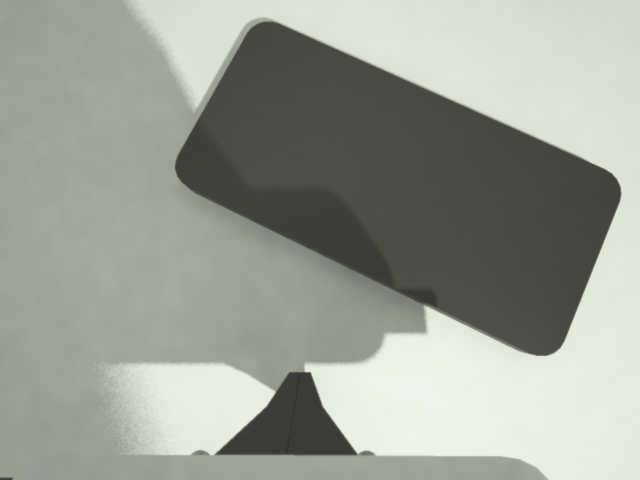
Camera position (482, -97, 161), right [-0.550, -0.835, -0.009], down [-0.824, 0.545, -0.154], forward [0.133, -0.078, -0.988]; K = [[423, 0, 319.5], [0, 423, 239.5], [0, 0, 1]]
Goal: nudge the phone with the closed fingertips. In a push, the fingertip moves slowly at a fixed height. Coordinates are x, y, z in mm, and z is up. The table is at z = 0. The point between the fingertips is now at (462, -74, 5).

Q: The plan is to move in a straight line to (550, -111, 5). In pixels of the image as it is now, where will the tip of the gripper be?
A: (255, 136)

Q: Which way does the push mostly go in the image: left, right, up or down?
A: up

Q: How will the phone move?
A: It slides, and turns clockwise by about 20° (seen from above).

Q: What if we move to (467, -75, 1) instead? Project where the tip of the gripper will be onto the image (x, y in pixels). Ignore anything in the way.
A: (295, 373)
